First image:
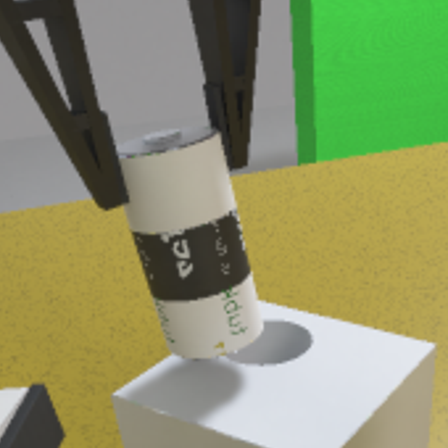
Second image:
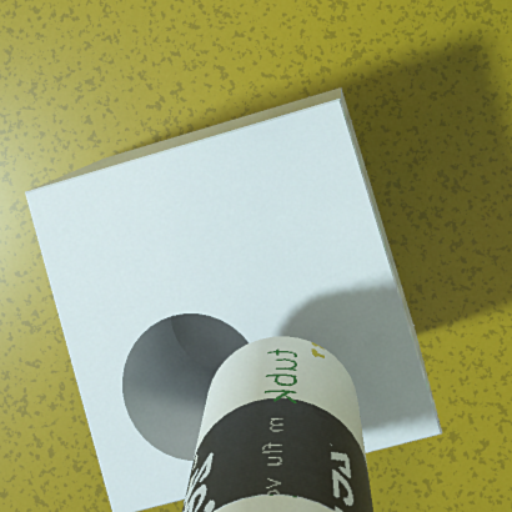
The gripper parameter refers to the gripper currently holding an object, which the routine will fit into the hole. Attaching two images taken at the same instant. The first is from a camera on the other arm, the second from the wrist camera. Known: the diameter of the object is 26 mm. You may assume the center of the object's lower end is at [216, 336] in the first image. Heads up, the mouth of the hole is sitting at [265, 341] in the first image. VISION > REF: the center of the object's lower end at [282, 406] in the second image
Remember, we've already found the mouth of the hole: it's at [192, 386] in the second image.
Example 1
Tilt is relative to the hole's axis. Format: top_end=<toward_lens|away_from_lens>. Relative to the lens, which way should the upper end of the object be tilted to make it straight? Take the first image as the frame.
top_end=toward_lens
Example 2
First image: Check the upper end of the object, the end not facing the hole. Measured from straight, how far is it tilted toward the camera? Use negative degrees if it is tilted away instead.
-3.3°
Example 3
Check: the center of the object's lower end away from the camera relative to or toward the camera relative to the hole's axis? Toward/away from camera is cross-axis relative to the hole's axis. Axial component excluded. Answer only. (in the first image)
toward
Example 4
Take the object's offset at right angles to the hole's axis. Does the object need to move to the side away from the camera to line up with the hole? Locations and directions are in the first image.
Yes
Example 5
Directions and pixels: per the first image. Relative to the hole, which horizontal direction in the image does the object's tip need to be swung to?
Left
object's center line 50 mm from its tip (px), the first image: [162, 140]
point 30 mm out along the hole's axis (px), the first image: [257, 241]
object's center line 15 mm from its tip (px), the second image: [279, 476]
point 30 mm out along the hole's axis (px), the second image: [141, 500]
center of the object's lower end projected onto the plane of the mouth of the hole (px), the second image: [287, 378]
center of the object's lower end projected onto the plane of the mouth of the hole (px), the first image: [220, 366]
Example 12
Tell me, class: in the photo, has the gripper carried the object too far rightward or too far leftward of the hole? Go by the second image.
It has carried it too far rightward.
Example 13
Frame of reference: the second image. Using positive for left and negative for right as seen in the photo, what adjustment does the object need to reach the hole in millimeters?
+16 mm
